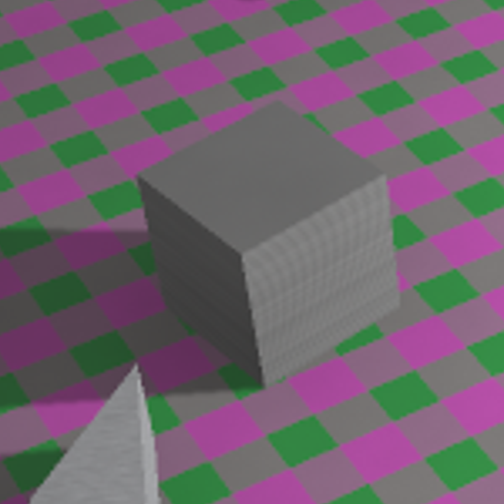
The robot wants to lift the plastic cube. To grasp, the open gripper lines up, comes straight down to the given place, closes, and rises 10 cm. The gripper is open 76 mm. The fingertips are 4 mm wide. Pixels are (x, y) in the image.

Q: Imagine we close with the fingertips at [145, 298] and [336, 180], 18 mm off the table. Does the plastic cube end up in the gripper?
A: Yes.
